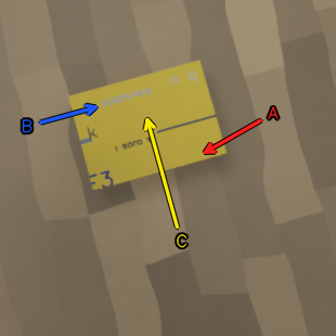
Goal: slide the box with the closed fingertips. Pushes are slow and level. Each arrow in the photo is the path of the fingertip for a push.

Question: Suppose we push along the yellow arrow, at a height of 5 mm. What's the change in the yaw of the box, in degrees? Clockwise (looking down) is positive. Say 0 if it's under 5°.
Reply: 0
